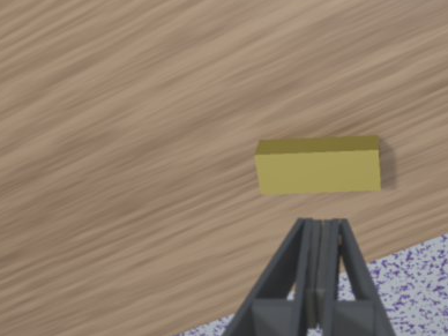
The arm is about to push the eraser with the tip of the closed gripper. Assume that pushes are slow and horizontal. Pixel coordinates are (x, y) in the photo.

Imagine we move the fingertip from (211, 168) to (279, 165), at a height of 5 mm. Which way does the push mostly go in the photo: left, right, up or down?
right

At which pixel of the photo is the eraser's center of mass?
(319, 164)

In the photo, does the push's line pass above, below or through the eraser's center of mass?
Through it

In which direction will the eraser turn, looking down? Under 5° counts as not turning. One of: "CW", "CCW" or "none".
none
